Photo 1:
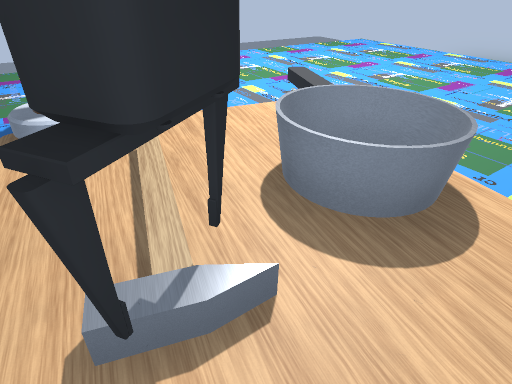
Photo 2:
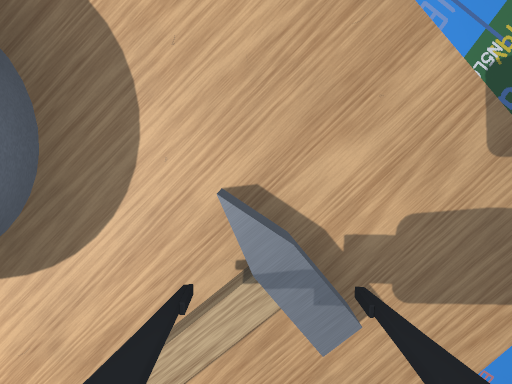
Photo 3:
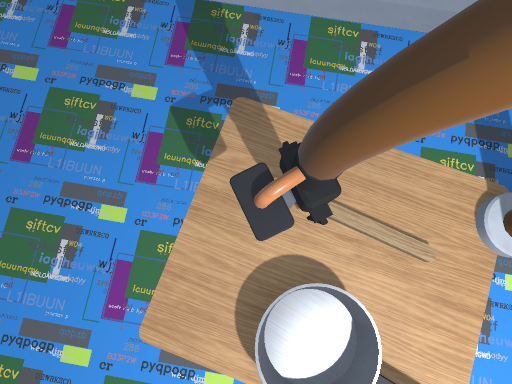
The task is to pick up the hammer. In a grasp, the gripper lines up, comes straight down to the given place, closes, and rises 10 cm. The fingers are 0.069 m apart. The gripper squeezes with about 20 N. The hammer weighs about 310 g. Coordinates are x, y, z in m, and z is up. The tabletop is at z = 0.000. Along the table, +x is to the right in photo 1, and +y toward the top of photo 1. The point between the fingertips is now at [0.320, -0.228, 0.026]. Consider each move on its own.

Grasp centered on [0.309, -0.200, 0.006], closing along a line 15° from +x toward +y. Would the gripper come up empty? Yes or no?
No

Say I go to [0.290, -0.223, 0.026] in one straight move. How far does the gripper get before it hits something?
All the way

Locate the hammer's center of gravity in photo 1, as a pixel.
[169, 283]

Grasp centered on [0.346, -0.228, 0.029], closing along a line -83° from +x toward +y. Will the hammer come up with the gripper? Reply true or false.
false

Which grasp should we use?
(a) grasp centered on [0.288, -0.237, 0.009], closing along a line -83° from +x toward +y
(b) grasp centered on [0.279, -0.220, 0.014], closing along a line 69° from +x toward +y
(a)

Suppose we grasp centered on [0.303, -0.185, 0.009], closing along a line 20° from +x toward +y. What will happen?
It's held firmly, and lifts cleanly.
